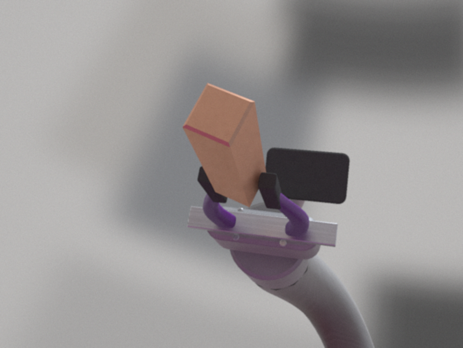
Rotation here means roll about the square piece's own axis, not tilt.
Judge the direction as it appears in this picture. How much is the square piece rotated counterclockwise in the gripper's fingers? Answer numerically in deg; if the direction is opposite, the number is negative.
-17
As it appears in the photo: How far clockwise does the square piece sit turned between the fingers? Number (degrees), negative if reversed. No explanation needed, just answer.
17
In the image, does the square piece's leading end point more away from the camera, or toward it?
toward
